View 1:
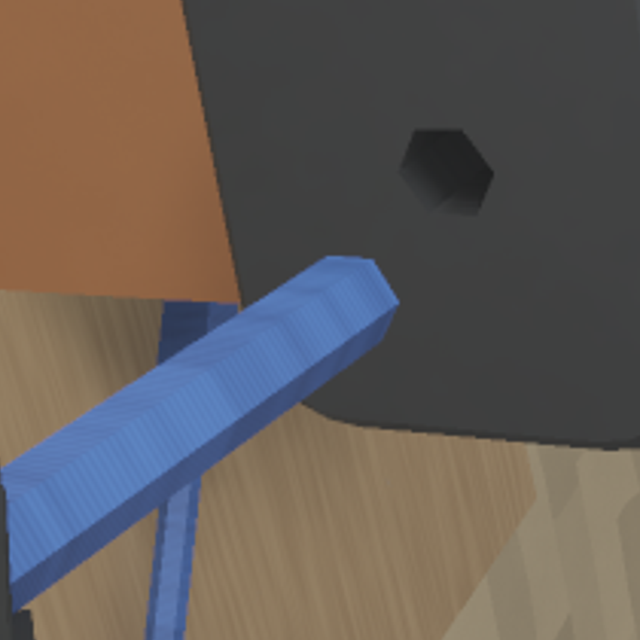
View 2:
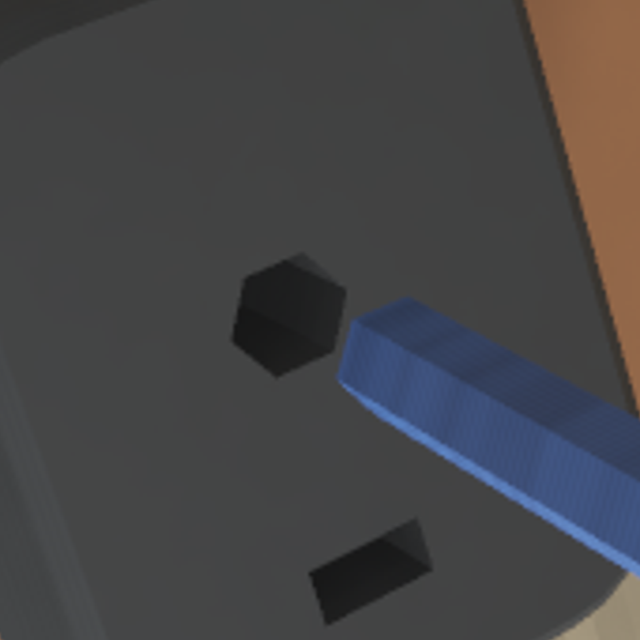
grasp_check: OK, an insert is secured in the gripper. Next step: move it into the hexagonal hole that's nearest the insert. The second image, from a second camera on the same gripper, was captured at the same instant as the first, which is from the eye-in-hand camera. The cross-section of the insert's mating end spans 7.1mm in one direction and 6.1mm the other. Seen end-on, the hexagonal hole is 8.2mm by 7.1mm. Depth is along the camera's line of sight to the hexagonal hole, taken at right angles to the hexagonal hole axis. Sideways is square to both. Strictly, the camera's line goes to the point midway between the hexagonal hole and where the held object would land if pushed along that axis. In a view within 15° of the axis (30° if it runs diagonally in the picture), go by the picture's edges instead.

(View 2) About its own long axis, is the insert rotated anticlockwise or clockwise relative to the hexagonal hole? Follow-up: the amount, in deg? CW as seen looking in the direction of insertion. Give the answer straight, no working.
Clockwise, 2°
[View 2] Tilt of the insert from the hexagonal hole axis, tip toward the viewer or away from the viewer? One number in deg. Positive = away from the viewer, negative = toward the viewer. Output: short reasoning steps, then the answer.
If it were straight, the insert would be seen about 29° from end-on
It's seen about 32° from end-on
Its back end leans 32 - 29 = 3° away from the viewer, so its tip points toward the viewer
Answer: -3
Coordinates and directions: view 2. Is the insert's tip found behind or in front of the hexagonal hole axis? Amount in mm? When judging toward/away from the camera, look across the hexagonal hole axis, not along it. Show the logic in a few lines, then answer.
View 2: tip at (391, 355), hexagonal hole at (289, 315)
View 1: tip at (354, 298), hexagonal hole at (445, 172)
Let g be the gap along the axis, d the offset away from view 2's camera, and s the offset downward in view 2
s ≈ -0.5 mm
In view 2 it looks 6.1 mm out along the axis: 0.44 g + 0.9 d = 6.1
In view 1 it looks 10.6 mm out along the axis: 0.55 g + 0.08 d - 0.83 s = 10.6
Solving: g = 18.9 mm, d = -2.4 mm
Answer: In front, 2.4 mm
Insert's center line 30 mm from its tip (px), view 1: (116, 463)
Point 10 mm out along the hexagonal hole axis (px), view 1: (388, 220)
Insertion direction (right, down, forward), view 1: [0.58, -0.32, 0.75]
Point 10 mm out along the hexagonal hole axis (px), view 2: (356, 348)
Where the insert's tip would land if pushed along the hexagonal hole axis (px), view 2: (260, 291)
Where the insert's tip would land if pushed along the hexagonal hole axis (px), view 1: (465, 200)
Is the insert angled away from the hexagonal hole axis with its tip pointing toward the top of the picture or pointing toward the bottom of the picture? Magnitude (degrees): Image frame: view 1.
Down, 4°
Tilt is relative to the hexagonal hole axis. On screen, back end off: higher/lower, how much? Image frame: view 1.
Higher, 4°
